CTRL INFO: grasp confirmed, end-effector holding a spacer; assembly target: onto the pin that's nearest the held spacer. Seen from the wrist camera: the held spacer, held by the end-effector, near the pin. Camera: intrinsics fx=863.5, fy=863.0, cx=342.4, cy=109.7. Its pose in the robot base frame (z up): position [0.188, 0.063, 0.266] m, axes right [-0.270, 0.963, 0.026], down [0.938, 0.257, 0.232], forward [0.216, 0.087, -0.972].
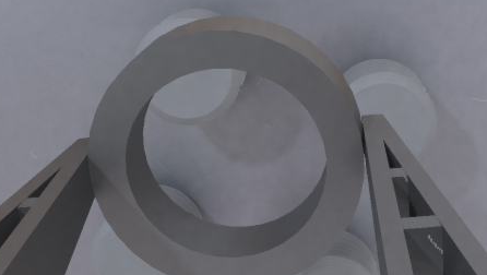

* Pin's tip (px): (185, 74)
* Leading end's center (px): (235, 141)
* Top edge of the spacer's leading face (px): (231, 15)
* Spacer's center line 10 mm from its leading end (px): (227, 163)
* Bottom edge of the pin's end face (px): (187, 118)
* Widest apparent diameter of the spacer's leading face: 256 px
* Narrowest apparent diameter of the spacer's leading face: 238 px
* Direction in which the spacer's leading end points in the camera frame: [0.01, -0.29, 0.96]
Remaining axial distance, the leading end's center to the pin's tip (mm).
Hard to tell from nearly end-on: about 33 to 53 mm. A look from the side would settle it.
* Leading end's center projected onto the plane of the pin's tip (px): (255, 86)
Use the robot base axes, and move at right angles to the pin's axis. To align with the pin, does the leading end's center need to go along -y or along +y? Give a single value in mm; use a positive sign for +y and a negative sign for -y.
-14.6
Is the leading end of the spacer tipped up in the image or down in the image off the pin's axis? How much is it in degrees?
3° up
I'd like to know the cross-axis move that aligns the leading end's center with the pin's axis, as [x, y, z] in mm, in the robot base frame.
[1.4, -14.6, 0.0]
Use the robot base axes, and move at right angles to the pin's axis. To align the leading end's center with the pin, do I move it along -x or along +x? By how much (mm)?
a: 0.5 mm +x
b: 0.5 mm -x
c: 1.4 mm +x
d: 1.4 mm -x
c
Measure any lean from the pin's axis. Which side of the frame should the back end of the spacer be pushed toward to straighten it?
Right
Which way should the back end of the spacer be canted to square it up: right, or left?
It should be canted right.
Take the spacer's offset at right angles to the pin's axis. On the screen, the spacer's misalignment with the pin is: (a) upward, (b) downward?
(b) downward
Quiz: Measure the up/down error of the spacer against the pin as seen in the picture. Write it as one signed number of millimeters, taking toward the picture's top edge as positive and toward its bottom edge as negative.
-2.6 mm
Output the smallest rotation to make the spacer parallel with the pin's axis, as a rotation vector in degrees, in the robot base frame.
[-1, -4, 0]
